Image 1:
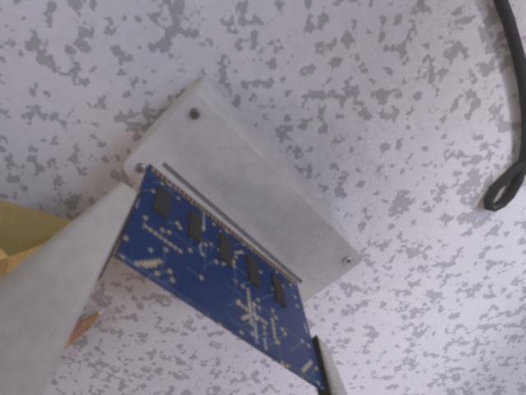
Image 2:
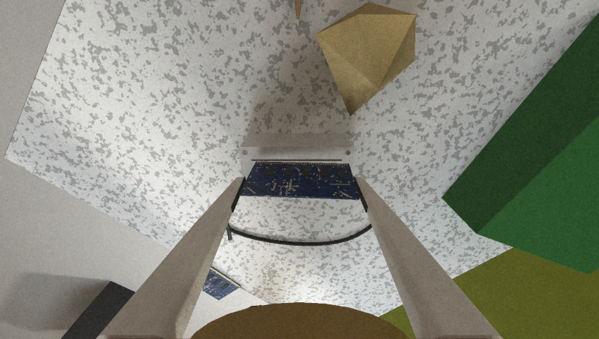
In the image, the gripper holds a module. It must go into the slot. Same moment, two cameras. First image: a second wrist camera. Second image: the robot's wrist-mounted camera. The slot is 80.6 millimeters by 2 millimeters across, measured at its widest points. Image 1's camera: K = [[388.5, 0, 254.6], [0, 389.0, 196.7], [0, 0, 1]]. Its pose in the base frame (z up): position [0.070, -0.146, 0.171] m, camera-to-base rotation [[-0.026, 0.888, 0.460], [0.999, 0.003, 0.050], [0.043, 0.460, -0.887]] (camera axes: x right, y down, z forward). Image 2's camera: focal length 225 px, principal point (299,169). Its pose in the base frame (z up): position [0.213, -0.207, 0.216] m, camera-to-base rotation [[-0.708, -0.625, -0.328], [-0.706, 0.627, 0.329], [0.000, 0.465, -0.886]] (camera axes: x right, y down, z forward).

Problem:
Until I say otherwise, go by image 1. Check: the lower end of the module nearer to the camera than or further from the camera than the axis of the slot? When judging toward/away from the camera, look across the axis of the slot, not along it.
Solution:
Nearer
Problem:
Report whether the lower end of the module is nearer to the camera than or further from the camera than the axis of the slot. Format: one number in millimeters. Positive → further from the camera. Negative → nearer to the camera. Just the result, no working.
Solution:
-3
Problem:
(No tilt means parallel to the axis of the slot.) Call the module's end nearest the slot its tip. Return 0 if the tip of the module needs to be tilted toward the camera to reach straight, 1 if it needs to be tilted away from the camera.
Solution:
1
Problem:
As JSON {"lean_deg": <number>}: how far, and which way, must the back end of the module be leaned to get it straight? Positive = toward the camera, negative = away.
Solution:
{"lean_deg": 2}
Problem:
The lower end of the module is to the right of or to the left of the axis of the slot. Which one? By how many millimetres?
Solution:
3 mm left
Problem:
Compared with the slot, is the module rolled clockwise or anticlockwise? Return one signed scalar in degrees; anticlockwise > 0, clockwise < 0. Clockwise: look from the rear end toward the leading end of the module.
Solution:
0
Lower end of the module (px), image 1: (229,230)
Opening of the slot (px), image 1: (238,228)
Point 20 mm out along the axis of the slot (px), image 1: (238,257)
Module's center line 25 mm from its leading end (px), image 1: (231,272)
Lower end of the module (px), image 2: (302,163)
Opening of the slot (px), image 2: (296,160)
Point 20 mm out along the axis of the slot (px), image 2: (296,170)
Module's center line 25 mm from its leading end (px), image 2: (300,177)
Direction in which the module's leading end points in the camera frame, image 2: [0.06, -0.47, 0.88]
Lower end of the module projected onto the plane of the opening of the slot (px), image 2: (301,159)
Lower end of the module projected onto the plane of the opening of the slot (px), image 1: (229,221)
